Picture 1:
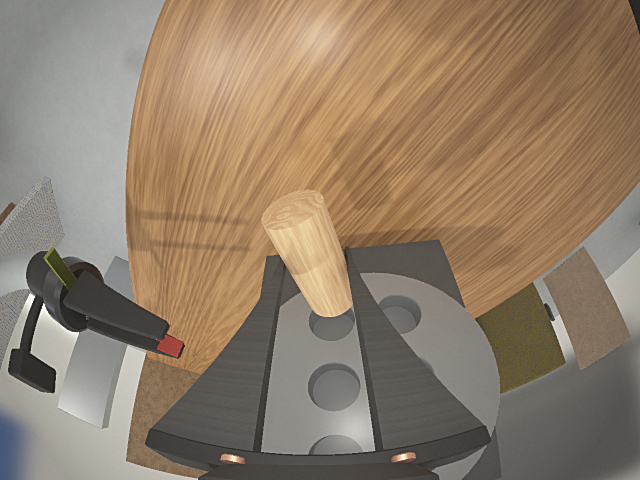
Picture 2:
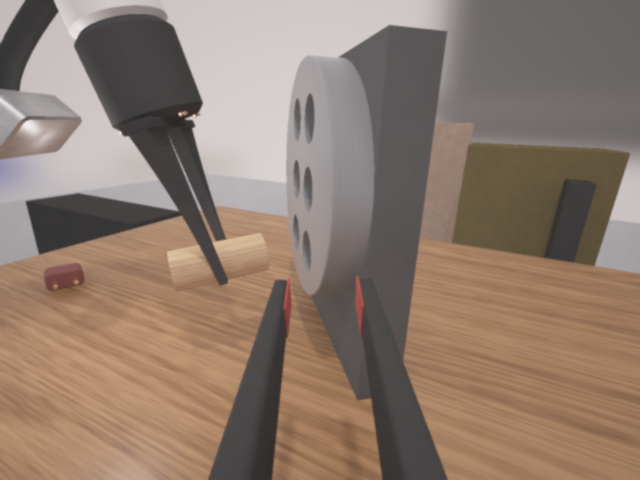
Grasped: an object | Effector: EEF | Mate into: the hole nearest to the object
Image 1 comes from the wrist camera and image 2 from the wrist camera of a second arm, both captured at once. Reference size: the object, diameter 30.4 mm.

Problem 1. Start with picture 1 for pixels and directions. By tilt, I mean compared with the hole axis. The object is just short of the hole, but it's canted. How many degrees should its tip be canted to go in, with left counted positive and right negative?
+9°

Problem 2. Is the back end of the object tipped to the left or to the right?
left

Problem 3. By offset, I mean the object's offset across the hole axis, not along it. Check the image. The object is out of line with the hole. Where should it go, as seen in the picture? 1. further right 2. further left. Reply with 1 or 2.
2

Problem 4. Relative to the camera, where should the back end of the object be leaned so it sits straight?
Toward the camera

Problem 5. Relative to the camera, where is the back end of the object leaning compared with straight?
Away from the camera

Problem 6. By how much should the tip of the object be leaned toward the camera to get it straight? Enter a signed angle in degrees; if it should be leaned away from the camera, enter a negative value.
-7°
